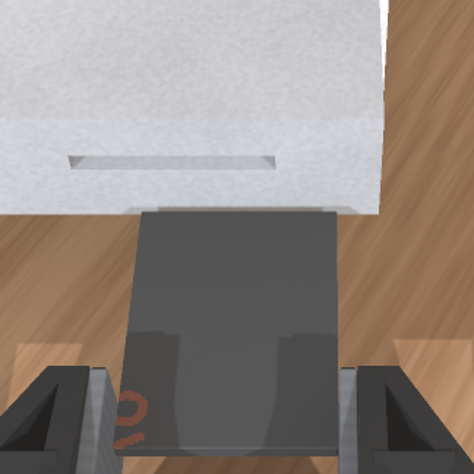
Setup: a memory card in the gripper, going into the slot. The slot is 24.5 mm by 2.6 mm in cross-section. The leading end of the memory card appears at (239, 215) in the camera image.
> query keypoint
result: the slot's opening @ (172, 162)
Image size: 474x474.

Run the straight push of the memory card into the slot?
Not yet. Move the memory card 8.6 mm to the left and 6.5 mm nearer to the camera. Then guide it straight in.
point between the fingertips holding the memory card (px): (228, 398)
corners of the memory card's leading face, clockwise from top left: (141, 210), (337, 210), (337, 220), (143, 220)
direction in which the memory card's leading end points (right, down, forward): [0.00, -0.81, 0.59]
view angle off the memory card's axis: 53°
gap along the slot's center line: 2.1 mm
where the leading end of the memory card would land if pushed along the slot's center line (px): (240, 202)
